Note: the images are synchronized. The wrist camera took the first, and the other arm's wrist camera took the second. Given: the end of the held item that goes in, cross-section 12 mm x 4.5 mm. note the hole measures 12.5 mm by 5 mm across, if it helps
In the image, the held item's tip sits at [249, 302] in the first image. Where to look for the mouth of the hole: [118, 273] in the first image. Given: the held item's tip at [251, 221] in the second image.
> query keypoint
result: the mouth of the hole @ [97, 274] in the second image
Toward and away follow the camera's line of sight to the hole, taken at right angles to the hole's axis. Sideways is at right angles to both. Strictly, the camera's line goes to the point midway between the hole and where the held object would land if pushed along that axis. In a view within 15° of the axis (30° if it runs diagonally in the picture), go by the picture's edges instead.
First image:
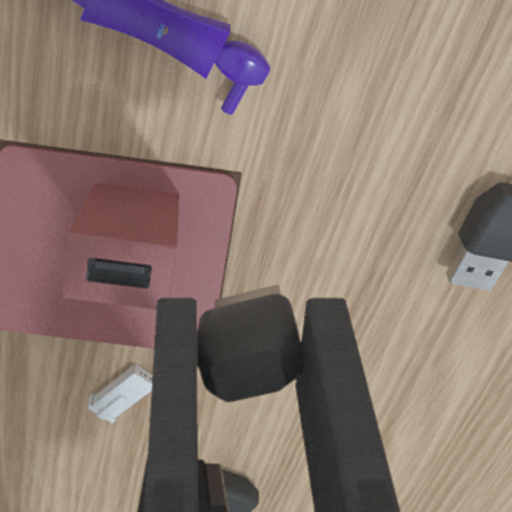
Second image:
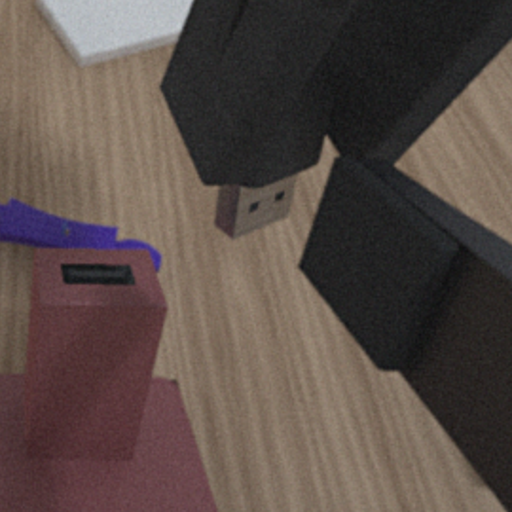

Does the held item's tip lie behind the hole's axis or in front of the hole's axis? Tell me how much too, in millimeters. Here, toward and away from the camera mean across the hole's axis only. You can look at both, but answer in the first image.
Behind, 1 mm

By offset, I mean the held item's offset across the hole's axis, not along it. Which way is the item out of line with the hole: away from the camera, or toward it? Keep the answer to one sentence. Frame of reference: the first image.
It is out of line away from the camera.

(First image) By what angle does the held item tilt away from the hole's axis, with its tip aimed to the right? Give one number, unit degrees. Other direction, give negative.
+5

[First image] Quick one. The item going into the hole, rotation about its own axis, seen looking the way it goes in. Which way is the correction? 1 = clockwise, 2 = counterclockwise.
1

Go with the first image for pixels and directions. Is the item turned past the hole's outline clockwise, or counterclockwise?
counterclockwise

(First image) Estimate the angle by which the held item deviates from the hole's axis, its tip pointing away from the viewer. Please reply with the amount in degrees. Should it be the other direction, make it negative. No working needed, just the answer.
+1

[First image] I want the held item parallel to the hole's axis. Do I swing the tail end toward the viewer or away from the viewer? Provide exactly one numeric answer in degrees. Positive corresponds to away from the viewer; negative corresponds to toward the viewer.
+1

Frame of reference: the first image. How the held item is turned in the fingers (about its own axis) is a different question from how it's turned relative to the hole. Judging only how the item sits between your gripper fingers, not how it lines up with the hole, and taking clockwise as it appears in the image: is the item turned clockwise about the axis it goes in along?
No

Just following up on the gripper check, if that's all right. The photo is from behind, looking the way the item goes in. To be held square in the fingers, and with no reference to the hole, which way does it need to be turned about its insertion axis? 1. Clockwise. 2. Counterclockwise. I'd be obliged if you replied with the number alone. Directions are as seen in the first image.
1
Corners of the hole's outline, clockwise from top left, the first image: [87, 256], [152, 265], [149, 289], [85, 281]
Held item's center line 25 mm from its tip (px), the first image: [248, 363]
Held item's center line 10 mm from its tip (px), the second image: [259, 172]
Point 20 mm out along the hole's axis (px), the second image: [111, 181]
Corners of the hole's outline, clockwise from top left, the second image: [60, 263], [130, 264], [136, 285], [63, 284]
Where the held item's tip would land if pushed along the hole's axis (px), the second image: [236, 270]
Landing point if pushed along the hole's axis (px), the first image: [245, 281]
